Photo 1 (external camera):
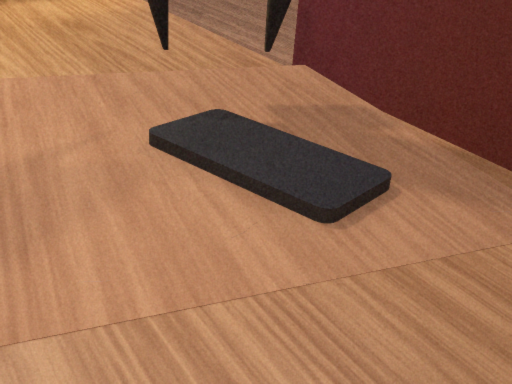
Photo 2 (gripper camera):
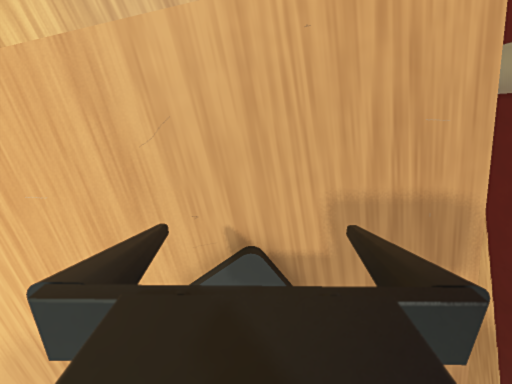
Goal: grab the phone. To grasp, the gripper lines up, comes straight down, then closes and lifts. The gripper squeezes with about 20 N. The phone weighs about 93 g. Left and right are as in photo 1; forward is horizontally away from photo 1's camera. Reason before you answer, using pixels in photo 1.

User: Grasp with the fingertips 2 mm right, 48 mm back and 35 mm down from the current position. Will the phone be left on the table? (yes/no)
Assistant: Open fingertips: (162, 111) and (264, 110)
Their height above the table: 12 mm
Way in: clear.
Between the pads: nothing. They close 2 mm short of it.
Answer: yes
